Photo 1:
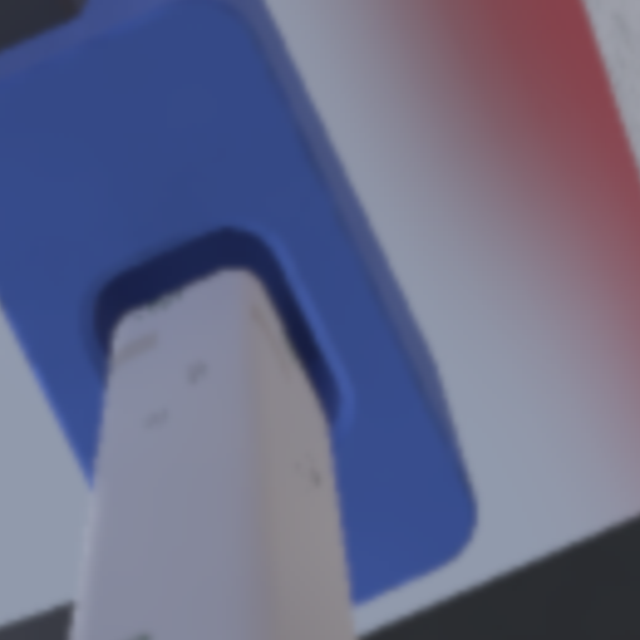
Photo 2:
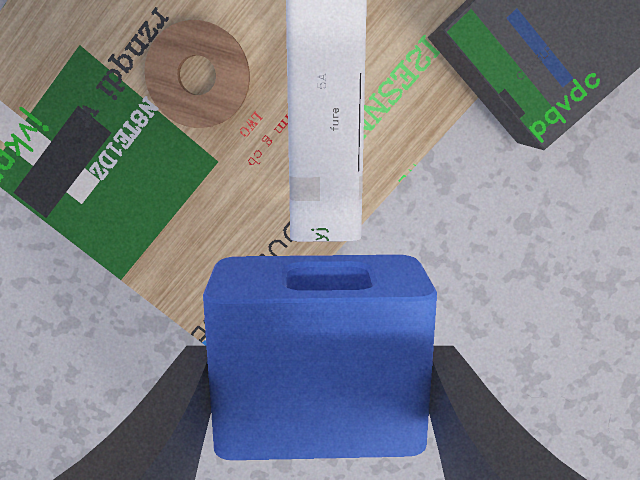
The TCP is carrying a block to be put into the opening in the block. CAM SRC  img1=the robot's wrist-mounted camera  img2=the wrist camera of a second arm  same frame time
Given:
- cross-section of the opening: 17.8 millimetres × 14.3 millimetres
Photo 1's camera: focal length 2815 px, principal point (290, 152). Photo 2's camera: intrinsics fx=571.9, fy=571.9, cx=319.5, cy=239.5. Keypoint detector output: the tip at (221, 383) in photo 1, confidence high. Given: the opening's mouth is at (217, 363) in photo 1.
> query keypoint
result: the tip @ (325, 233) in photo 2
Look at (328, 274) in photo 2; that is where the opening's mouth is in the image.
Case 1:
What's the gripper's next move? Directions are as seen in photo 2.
It's lined up and straight, so push it straight in.

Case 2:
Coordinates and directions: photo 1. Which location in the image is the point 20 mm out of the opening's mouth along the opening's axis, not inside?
(216, 442)

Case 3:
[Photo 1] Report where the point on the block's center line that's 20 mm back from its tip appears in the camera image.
(221, 469)

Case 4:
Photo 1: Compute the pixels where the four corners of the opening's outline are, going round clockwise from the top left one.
(73, 296), (254, 212), (359, 429), (180, 511)

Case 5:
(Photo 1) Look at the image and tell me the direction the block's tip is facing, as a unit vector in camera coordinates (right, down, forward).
[-0.03, -0.18, 0.98]

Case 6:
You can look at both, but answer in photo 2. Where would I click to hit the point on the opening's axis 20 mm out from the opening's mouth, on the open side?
(329, 182)

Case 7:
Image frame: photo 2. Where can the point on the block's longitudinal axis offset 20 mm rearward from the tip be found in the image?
(325, 136)

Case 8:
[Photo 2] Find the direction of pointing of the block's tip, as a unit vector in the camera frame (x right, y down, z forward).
[0.00, 0.95, 0.31]

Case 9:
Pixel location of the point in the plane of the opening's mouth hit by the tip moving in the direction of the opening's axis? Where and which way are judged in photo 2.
(325, 273)

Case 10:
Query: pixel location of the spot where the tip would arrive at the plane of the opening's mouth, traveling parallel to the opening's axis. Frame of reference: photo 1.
(221, 350)
